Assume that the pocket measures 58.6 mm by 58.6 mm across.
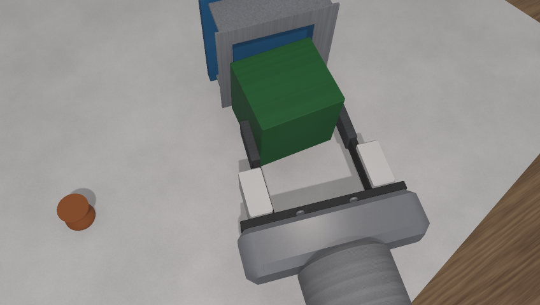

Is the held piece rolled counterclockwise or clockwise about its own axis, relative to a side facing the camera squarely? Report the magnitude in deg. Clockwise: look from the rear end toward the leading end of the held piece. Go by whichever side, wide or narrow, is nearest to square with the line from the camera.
17° clockwise
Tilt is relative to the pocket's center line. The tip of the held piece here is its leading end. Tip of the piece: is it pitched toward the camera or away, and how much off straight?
Toward, 4°
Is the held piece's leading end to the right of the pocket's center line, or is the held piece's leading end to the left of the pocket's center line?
Left
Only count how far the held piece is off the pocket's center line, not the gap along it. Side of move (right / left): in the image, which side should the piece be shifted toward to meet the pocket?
Right
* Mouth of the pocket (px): (273, 62)
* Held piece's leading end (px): (268, 73)
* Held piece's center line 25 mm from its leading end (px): (282, 101)
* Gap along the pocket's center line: 5.8 mm
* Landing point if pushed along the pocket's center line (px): (265, 67)
